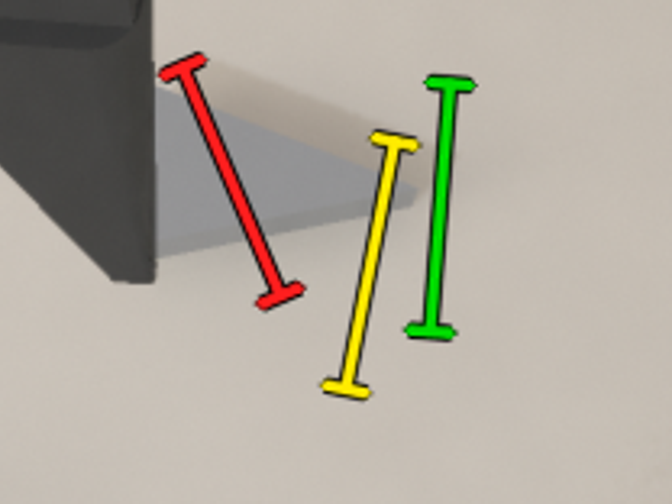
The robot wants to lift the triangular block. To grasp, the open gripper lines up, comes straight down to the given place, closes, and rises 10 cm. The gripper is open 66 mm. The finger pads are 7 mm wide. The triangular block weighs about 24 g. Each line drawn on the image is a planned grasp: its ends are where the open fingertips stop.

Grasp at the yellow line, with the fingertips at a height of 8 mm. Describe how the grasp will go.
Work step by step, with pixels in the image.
Open fingertips: [345, 389] and [394, 141]
Way in: clear.
The fingers overlap it by 10 mm from their tips.
Width at the pads: 3 mm
Once gripped, the pads press on it about 15° from head-on.
Weight: about 24 g
Center of mass: [235, 182], 38 mm horizontally from the middle of where it's gripped
The pads can hold that.
Answer: It's held firmly, and lifts cleanly.
